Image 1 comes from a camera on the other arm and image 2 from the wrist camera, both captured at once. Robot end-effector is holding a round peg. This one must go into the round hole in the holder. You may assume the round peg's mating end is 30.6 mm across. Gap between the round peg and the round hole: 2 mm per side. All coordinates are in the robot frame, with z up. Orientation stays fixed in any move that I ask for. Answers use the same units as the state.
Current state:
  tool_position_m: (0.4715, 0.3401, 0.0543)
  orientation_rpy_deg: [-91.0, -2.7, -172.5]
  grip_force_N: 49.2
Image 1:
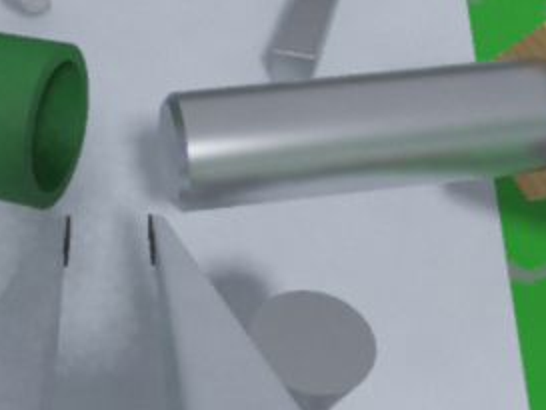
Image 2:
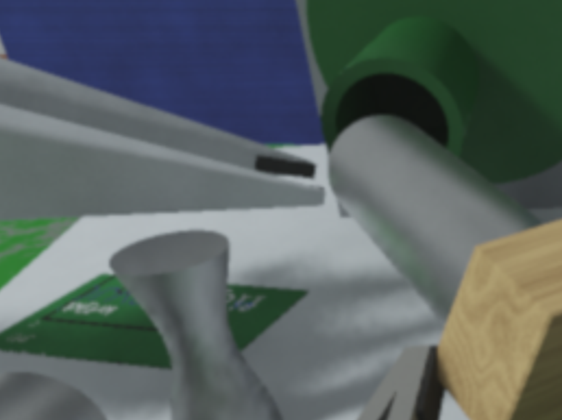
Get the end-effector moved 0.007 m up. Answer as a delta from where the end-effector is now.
(0.0000, 0.0000, 0.0070)
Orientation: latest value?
[-91.0, -2.7, -172.5]
